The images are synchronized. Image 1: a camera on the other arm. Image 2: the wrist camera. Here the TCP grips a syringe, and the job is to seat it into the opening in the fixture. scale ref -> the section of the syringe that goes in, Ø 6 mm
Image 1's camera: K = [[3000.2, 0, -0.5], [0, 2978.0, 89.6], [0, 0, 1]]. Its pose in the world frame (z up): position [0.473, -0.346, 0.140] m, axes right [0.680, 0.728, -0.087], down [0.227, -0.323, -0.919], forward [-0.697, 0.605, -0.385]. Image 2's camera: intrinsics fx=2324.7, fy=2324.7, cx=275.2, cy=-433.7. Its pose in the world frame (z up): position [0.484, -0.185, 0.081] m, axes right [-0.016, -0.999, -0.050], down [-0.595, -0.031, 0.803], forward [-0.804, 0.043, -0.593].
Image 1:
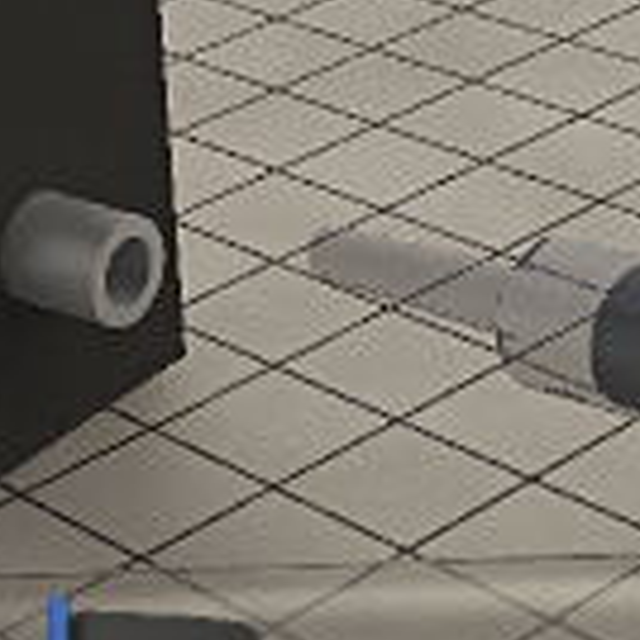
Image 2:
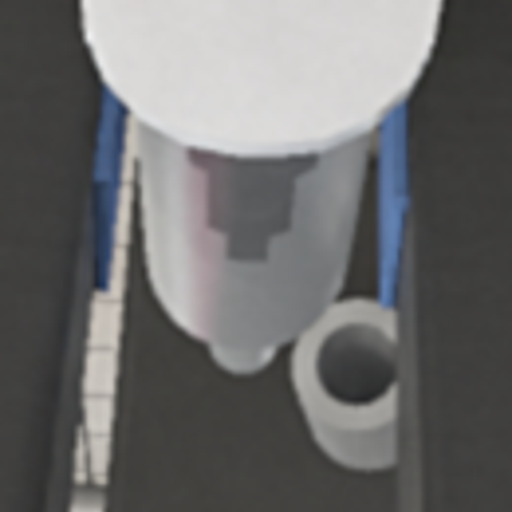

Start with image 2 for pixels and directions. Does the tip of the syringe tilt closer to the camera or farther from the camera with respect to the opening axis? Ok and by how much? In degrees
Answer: 8° farther

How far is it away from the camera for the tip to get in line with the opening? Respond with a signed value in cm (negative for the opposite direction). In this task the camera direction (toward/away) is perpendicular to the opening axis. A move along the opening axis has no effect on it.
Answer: 0.1

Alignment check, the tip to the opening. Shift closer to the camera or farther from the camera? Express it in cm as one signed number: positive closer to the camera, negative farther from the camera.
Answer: -0.1
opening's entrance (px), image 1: x=128, y=272
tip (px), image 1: x=327, y=250
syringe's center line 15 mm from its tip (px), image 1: x=461, y=287
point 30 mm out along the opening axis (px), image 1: x=420, y=357
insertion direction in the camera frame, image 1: [-0.76, -0.19, 0.63]
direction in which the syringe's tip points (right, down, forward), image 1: [-0.64, -0.16, 0.76]
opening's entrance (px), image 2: x=357, y=363
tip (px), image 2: x=242, y=338
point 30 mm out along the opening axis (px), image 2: x=313, y=219
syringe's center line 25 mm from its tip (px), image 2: x=247, y=243
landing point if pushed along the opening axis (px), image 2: x=272, y=410
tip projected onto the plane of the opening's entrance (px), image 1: x=170, y=208

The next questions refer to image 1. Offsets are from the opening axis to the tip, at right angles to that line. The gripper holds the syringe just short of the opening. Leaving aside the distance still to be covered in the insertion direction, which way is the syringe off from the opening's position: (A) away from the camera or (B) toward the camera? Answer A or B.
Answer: A

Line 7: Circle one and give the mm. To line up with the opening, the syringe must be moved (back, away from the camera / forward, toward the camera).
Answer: Forward, toward the camera, 4 mm
